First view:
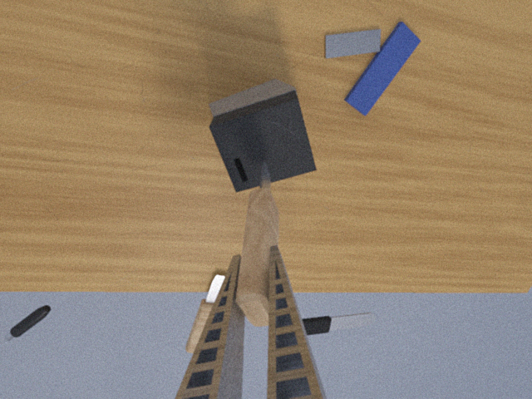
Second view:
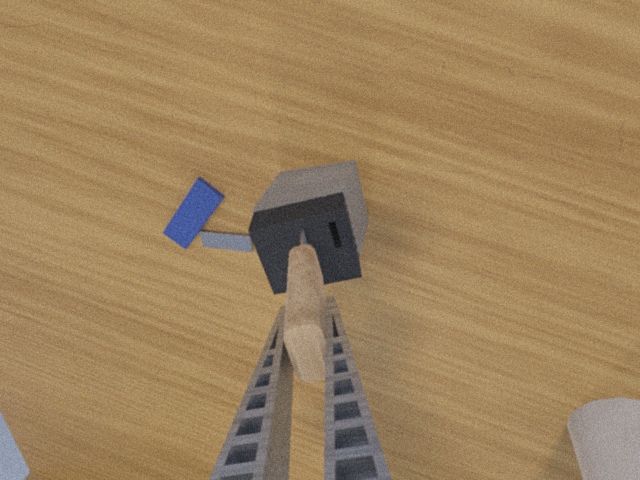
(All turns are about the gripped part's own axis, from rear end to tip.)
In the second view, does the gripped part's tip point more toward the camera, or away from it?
away
